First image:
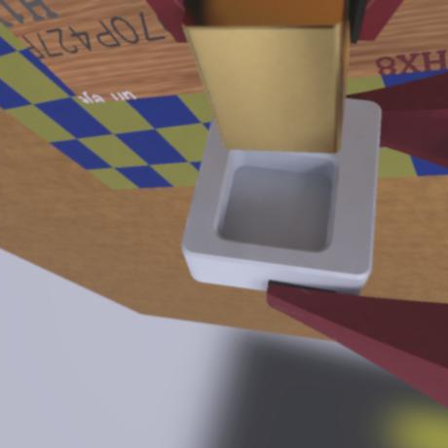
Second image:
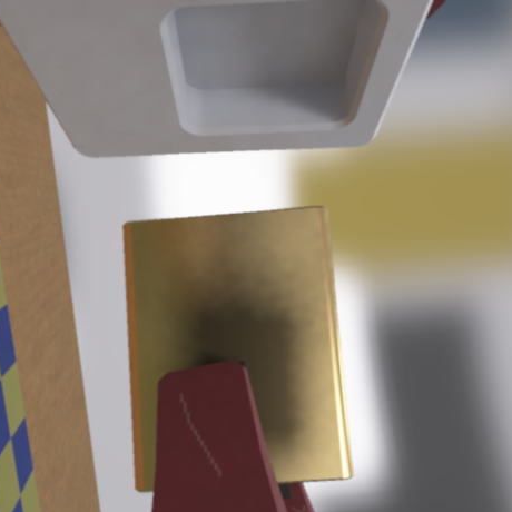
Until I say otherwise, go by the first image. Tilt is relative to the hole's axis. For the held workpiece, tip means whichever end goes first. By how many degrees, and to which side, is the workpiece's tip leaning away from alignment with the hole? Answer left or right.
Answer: 7 degrees, right
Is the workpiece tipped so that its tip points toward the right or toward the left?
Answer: Its tip points toward the right.
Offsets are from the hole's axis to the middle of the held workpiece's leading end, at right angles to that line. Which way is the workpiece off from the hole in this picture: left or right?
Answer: right
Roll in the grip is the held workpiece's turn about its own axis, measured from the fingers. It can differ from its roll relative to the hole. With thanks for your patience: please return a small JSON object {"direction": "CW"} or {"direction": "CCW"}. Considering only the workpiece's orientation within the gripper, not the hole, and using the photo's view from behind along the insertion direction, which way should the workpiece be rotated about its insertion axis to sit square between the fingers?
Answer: {"direction": "CCW"}
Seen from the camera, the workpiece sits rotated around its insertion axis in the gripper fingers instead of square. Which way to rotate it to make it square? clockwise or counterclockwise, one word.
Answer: counterclockwise
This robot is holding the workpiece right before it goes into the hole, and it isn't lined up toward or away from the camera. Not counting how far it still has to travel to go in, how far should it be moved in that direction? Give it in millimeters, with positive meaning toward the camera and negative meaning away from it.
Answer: +6.5 mm
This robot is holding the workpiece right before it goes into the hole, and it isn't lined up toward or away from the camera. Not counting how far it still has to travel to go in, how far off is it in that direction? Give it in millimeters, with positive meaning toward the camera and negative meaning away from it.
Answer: -6.5 mm
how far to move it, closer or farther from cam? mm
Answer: closer, 6.5 mm
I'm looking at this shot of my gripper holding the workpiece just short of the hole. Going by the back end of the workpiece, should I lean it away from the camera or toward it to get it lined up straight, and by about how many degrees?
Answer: Away from the camera, 2°
